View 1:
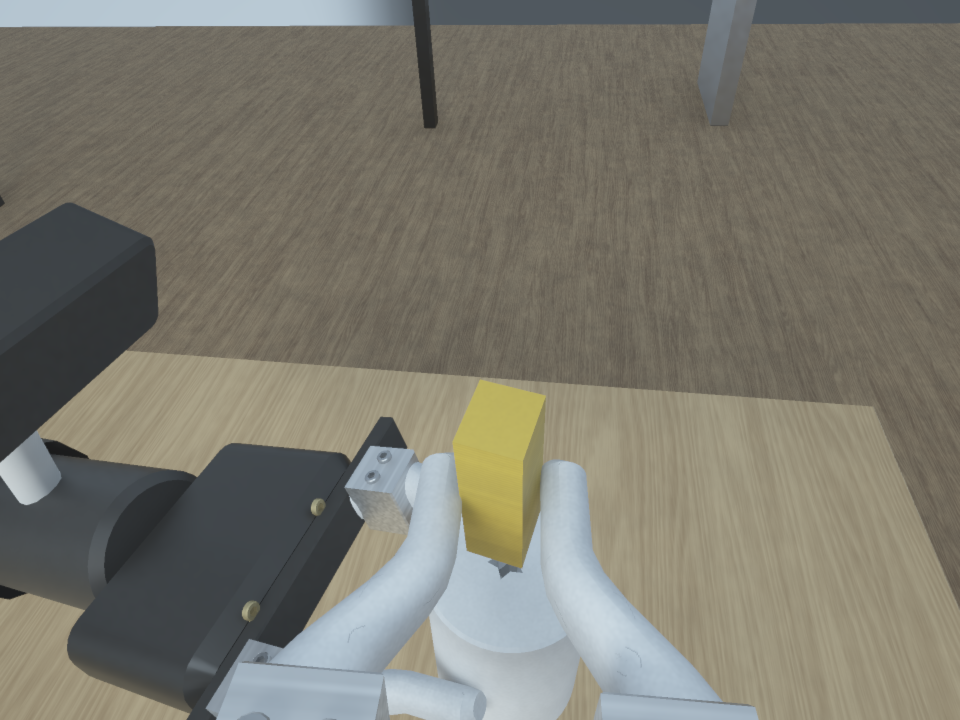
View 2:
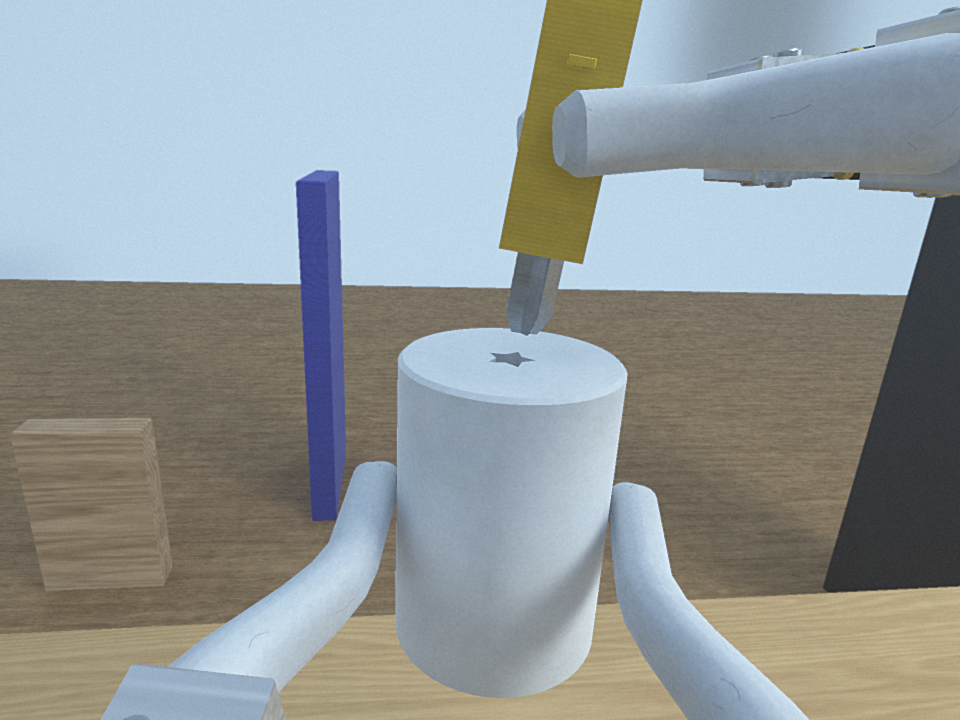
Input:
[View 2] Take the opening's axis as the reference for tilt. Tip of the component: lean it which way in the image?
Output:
Right
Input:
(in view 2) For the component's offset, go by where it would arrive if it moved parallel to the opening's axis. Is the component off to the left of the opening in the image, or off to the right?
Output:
It's off to the right.
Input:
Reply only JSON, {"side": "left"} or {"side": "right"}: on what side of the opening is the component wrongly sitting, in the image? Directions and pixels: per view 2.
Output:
{"side": "right"}
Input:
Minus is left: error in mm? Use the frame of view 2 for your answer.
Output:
1.7 mm
